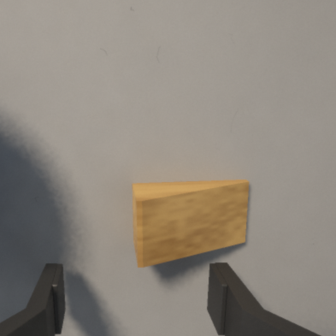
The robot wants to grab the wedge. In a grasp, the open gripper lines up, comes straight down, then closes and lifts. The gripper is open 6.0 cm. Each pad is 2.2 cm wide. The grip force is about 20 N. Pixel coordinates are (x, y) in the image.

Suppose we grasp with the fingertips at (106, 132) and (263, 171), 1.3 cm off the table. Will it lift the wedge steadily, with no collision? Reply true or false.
false
